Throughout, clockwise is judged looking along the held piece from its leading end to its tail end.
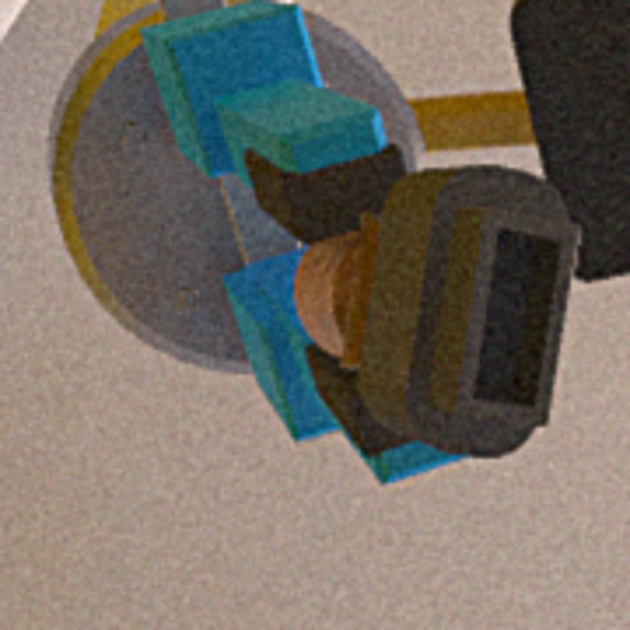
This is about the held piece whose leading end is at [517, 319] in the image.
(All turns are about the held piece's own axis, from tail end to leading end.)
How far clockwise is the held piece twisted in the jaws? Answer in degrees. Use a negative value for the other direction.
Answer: +27
